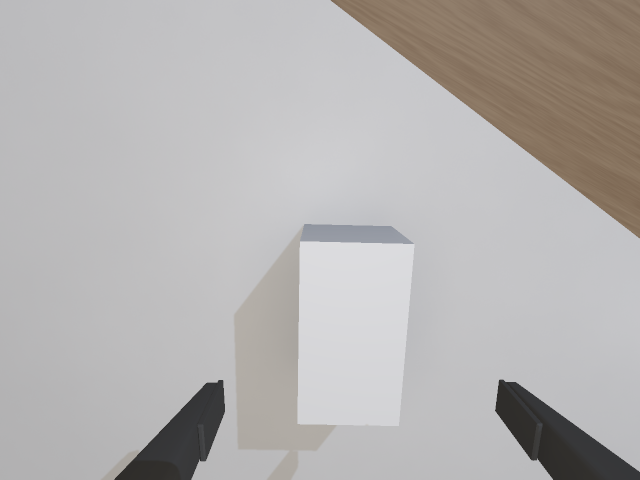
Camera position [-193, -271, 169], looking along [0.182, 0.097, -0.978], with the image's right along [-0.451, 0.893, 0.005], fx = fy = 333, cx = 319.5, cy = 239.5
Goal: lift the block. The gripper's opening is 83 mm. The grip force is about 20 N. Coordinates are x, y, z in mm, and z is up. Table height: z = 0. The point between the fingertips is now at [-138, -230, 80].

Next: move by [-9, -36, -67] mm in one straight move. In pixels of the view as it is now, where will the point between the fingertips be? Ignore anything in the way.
[288, 259]

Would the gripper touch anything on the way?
Yes

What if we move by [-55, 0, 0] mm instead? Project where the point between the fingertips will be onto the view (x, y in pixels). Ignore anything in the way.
[455, 237]

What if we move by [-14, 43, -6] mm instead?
[493, 401]

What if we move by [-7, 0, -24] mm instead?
[361, 338]
